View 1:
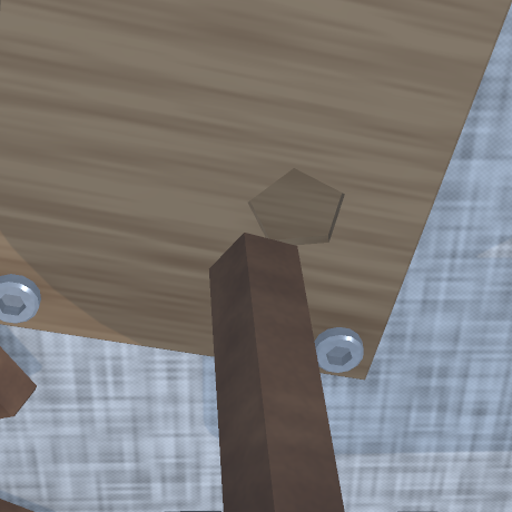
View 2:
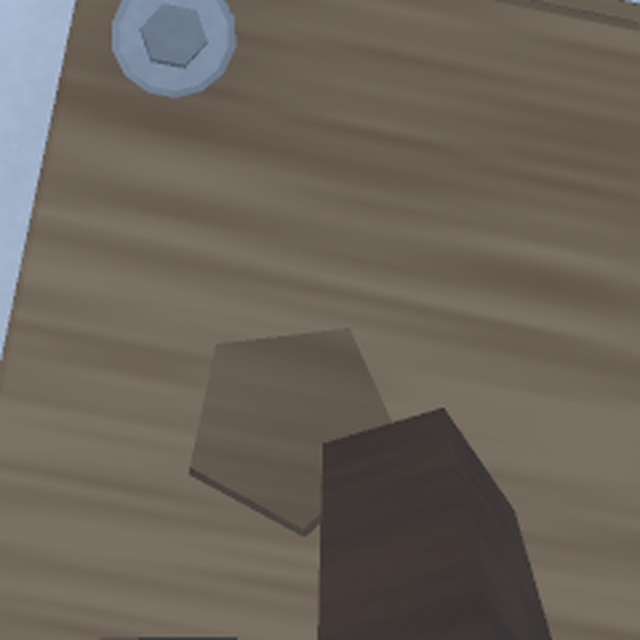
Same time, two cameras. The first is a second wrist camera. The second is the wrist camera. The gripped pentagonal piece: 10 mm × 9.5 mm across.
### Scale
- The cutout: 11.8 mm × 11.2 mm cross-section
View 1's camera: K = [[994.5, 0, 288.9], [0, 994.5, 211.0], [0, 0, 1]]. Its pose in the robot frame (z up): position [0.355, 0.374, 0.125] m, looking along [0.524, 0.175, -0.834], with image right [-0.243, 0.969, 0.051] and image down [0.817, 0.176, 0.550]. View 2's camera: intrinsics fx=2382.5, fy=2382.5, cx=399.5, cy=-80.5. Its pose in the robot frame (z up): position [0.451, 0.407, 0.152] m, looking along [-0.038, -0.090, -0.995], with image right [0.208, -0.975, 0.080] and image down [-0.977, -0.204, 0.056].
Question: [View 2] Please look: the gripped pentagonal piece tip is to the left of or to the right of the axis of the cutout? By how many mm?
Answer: right, 5.0 mm
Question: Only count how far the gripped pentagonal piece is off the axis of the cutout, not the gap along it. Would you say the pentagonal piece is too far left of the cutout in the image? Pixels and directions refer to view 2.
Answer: No
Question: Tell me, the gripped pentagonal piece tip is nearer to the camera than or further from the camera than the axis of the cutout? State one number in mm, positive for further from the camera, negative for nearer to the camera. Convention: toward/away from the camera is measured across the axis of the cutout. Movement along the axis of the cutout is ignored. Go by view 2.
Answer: 1.8
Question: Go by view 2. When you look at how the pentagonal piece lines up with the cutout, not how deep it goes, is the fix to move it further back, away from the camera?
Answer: No
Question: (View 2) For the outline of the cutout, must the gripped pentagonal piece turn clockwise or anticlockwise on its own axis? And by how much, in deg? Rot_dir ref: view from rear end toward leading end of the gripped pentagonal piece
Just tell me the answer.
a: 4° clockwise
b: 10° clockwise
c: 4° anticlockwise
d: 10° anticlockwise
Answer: b
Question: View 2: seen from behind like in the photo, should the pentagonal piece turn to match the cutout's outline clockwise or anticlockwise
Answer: clockwise
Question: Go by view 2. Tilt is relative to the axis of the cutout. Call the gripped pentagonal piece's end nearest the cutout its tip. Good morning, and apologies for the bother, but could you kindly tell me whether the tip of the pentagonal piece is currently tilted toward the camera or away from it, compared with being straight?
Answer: Away
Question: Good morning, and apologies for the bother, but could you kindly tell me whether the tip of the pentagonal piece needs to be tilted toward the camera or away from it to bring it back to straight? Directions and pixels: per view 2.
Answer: Toward
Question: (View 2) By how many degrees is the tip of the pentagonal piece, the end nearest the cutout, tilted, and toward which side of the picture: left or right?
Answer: 2° to the right
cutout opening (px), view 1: [297, 211]
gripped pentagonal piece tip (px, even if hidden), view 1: [256, 265]
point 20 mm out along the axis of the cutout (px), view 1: [308, 316]
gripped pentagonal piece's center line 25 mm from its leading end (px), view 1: [277, 439]
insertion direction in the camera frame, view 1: [-0.05, -0.55, 0.83]
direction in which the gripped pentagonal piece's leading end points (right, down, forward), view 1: [-0.10, -0.59, 0.80]
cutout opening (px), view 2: [292, 426]
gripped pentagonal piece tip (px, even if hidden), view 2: [407, 504]
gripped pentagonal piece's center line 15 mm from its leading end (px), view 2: [417, 594]
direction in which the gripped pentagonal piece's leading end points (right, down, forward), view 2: [-0.03, -0.01, 1.00]
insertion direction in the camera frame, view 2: [-0.08, -0.06, 1.00]
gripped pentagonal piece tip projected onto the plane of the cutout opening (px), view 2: [389, 438]
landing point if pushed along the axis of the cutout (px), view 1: [254, 205]
